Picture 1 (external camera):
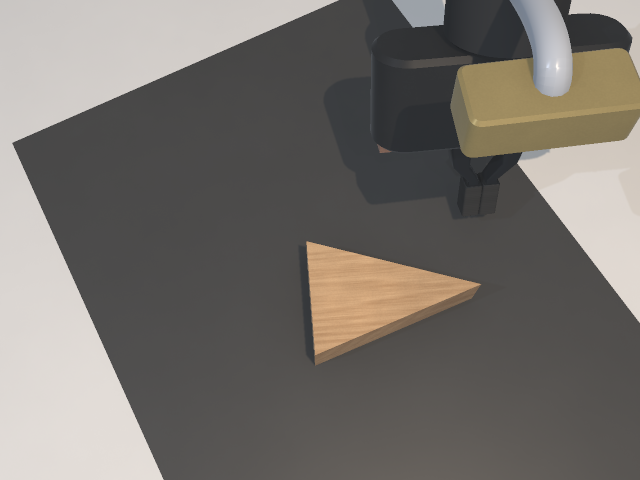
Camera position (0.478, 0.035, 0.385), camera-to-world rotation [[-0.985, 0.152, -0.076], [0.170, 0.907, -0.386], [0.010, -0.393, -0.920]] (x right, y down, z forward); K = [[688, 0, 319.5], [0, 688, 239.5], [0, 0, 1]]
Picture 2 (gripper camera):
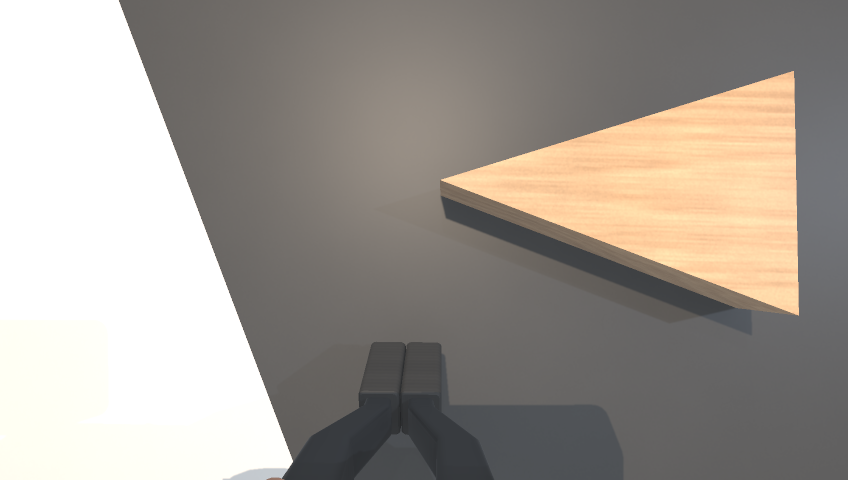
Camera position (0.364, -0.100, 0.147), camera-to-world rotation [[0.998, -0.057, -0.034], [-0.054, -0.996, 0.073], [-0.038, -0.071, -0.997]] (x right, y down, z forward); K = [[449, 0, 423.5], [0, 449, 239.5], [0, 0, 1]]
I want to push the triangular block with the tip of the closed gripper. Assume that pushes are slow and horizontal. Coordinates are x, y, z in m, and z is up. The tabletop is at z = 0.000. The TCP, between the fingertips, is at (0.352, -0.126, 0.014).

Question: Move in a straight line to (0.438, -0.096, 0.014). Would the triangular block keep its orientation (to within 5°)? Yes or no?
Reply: No
